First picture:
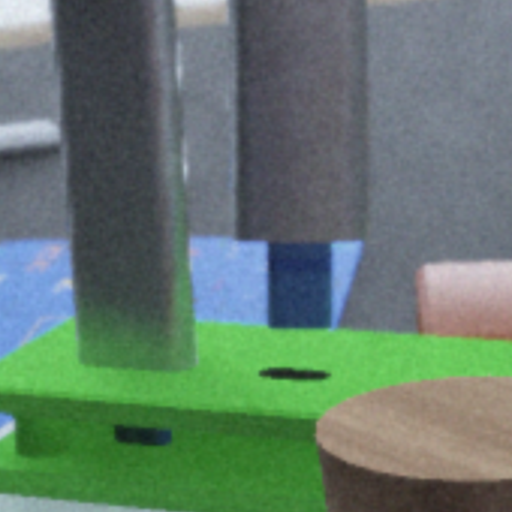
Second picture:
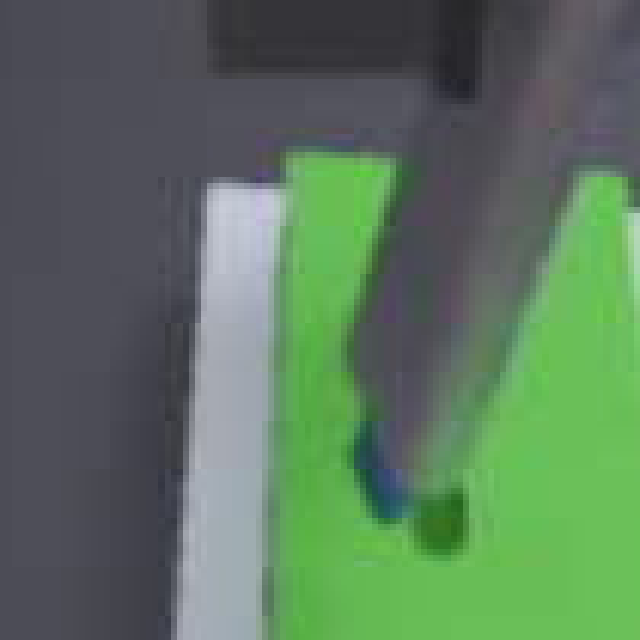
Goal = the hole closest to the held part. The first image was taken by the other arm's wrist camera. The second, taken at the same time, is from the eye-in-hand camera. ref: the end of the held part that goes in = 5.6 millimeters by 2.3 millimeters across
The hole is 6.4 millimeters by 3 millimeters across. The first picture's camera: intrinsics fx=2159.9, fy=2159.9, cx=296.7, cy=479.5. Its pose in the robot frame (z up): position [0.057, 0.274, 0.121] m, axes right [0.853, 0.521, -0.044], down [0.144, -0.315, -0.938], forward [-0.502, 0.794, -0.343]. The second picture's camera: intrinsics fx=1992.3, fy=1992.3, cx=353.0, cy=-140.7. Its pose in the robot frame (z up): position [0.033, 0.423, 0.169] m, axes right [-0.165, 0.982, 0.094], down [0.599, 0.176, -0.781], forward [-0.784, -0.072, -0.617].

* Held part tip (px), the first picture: (300, 327)
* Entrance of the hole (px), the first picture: (294, 374)
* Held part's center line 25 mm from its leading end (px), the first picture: (297, 24)
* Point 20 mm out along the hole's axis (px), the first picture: (283, 146)
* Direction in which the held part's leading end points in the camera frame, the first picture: [0.01, 0.97, 0.26]
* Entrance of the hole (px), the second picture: (438, 508)
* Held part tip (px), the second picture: (376, 486)
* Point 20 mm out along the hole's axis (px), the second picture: (482, 293)
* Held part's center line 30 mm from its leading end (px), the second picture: (498, 124)
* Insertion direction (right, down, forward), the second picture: [-0.09, 0.78, 0.62]
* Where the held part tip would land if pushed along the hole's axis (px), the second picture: (366, 542)
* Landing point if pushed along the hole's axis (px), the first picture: (303, 391)

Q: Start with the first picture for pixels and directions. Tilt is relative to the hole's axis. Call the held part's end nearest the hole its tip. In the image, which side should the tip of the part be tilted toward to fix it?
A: Right

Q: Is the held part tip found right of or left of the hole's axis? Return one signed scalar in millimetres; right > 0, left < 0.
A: +1

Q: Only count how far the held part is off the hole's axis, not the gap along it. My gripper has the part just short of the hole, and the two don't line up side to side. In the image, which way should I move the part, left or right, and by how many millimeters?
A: Left, 1 mm

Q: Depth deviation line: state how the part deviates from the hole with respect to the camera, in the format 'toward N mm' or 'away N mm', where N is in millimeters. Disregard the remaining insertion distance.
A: toward 5 mm

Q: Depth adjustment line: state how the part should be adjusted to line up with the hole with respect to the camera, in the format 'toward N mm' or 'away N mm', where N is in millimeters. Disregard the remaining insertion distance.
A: away 5 mm

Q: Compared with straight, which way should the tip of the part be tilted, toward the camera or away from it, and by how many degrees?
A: Away from the camera, 5.1°

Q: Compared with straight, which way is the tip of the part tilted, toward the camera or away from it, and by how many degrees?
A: Toward the camera, 5.1°

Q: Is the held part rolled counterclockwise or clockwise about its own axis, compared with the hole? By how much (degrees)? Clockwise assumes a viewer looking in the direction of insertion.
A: Counterclockwise, 20.2°

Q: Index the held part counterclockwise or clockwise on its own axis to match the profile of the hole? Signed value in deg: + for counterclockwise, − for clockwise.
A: -20.2

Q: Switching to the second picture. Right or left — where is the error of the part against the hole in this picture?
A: Left

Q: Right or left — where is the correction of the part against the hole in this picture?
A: Right
